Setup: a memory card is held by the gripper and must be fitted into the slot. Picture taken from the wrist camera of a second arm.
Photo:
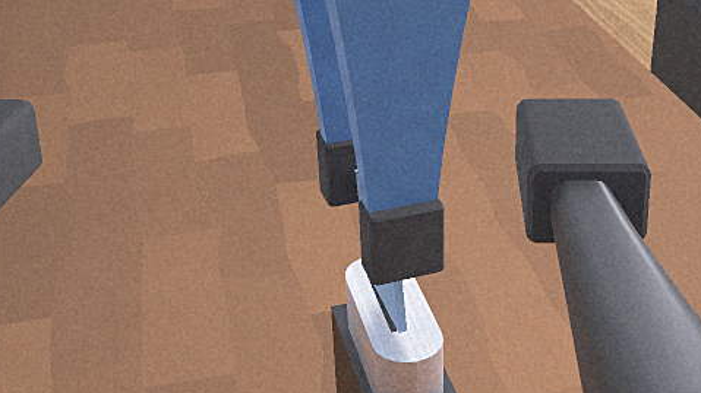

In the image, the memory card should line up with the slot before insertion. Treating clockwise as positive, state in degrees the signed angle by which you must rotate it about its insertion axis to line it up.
+4°

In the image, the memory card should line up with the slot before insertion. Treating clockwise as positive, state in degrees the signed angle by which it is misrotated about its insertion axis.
-4°

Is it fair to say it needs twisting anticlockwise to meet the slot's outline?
No

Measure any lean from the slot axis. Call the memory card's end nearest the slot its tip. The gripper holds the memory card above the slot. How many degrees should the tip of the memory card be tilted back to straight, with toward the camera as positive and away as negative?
+5°

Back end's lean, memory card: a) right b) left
b

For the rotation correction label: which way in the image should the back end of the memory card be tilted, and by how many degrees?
Right, 3°

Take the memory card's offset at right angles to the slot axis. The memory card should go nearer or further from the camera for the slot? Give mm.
Further, 5.6 mm.

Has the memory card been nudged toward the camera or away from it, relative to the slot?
Toward it

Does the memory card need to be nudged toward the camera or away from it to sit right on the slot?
Away from it

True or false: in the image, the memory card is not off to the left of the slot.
True
